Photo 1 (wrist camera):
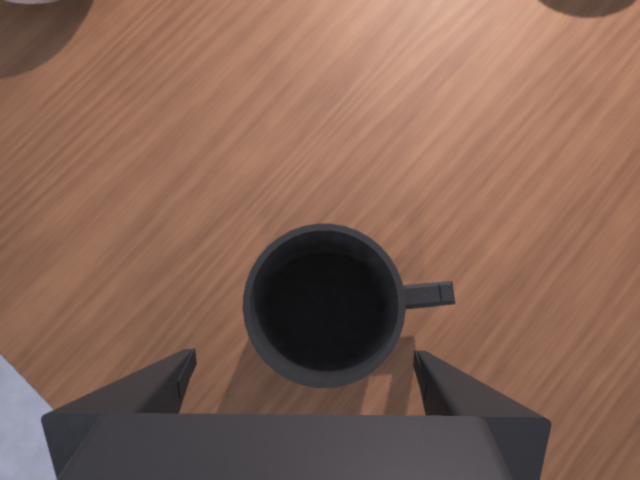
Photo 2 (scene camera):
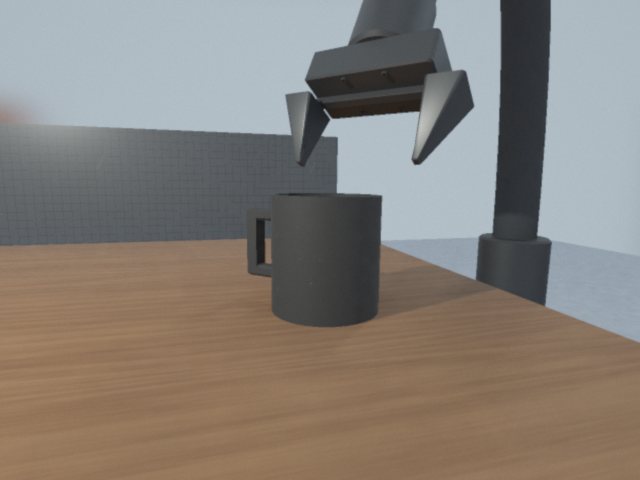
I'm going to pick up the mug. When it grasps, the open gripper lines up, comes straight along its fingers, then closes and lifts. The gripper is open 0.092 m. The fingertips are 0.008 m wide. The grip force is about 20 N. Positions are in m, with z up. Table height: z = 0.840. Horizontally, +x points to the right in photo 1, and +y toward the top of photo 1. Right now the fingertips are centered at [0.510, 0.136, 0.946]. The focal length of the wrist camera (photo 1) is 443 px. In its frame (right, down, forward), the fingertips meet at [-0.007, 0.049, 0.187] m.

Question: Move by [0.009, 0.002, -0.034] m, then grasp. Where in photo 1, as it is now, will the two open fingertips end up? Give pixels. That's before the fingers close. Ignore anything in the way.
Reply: [234, 346] and [419, 348]

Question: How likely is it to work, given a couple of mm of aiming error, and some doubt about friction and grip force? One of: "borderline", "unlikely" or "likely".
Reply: borderline
